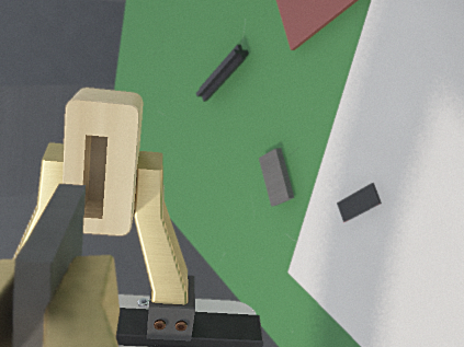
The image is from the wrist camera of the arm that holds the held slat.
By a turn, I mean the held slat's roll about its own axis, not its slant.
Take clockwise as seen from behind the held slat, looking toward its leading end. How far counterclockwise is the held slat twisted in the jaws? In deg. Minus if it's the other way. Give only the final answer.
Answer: -9.4
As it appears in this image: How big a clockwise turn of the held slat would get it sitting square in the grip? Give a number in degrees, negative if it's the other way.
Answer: -9.4
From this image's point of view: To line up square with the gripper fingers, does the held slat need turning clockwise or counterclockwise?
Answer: counterclockwise
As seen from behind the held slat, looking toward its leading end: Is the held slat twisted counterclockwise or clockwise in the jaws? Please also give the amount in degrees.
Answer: 9.4° clockwise
